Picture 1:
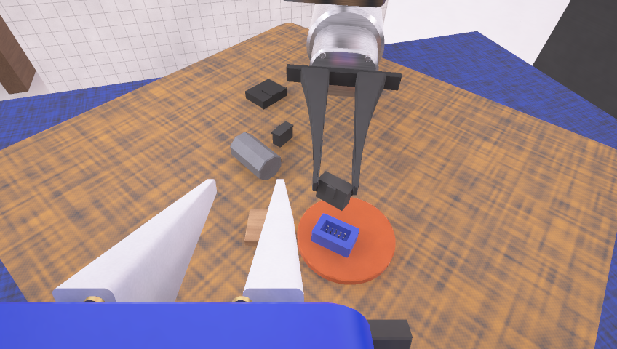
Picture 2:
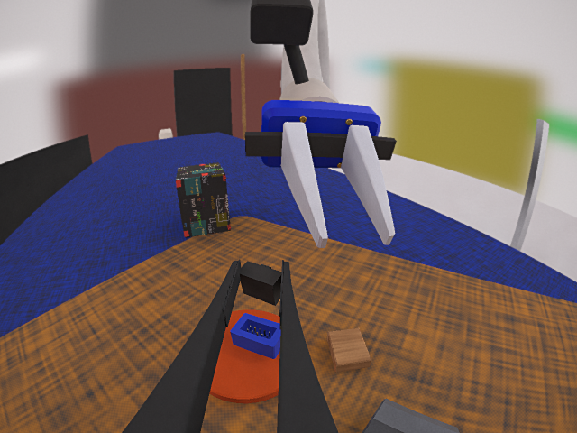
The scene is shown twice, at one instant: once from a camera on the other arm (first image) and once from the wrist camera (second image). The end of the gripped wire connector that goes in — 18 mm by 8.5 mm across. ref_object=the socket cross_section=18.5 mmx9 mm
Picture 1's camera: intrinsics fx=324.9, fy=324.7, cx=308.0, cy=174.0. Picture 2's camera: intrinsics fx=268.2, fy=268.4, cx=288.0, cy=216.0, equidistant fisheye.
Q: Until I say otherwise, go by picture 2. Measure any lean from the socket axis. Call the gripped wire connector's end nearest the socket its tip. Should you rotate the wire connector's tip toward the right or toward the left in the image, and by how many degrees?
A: Toward the left, 5°
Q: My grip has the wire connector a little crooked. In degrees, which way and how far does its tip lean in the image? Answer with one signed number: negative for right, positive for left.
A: -5°
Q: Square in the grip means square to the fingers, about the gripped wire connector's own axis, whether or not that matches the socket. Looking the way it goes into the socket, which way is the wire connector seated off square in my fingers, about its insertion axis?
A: Clockwise
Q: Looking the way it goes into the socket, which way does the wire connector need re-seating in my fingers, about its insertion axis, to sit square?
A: Counterclockwise
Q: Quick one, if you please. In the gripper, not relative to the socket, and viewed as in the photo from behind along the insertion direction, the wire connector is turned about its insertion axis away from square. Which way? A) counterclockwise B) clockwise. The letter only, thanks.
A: B
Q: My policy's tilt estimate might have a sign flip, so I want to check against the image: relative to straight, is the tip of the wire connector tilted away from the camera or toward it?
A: The tip is tilted away from the camera.
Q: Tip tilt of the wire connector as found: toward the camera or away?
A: As found, the tip is tilted 7° away from the camera.
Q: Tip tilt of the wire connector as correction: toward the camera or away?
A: As correction, the tip should be tilted 7° toward the camera.
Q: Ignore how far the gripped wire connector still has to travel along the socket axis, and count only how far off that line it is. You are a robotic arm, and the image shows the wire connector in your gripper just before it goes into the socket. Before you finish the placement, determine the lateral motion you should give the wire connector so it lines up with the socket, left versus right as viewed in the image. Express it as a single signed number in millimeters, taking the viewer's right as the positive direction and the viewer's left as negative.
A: -5 mm
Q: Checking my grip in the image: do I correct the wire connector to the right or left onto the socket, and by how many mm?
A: Left, 5 mm
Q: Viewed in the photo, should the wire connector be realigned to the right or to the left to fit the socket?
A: Left
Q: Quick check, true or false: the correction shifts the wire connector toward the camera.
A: False
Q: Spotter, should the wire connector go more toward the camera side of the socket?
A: No
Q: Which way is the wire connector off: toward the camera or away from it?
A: Toward the camera, 3 mm.
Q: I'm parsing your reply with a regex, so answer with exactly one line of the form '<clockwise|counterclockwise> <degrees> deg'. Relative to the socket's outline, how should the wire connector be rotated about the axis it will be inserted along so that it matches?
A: counterclockwise 7 deg
